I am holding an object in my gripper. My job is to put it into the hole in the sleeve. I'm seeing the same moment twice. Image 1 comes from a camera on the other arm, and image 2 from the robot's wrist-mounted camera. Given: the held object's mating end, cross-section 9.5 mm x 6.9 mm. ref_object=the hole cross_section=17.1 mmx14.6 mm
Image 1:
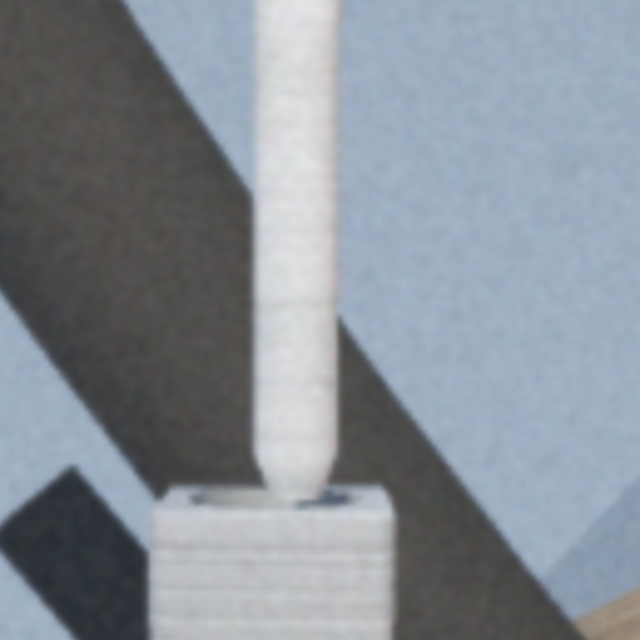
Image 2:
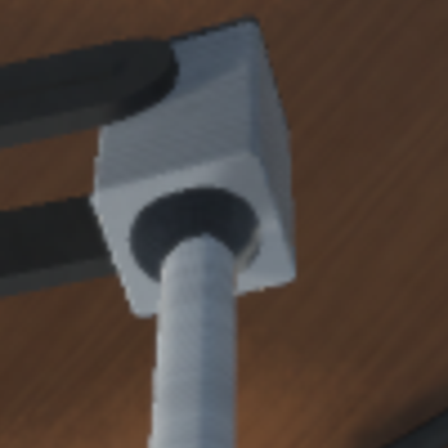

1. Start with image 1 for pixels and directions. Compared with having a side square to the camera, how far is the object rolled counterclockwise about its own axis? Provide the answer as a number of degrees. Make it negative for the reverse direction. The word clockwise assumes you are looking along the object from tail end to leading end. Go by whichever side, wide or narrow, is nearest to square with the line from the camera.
-1
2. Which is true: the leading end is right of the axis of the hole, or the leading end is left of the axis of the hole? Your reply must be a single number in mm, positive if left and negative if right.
-1.8
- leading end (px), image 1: (295, 496)
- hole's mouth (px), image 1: (274, 498)
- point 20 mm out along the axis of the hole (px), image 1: (275, 256)
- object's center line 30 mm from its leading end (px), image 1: (297, 128)
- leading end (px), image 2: (199, 251)
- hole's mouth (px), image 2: (195, 239)
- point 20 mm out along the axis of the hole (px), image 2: (192, 329)
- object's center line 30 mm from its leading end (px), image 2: (194, 392)
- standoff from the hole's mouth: 0.2 mm
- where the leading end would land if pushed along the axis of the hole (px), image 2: (199, 250)
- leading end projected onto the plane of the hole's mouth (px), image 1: (295, 498)
